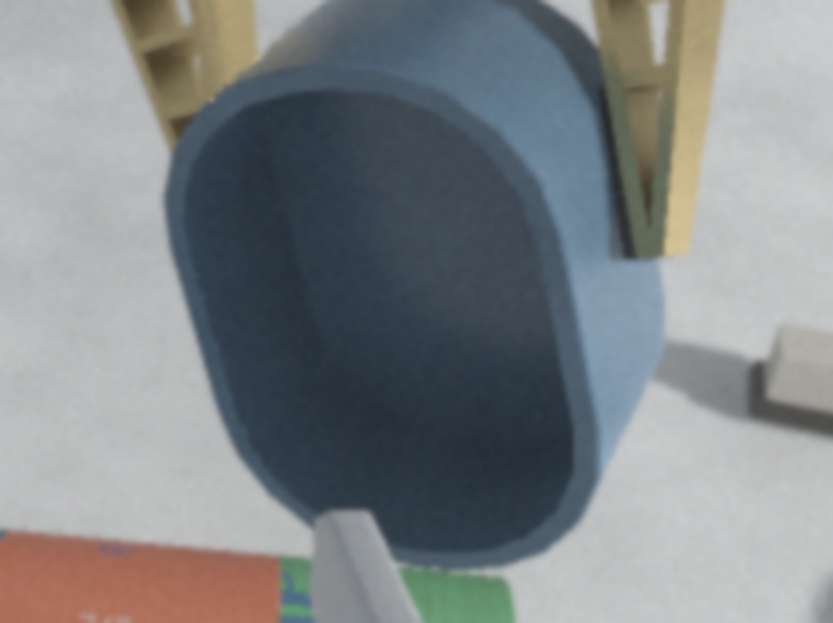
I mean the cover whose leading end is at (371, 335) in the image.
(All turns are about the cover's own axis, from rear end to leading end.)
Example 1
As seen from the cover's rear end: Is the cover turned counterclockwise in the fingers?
yes

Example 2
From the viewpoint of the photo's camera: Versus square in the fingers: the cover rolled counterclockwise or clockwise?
clockwise
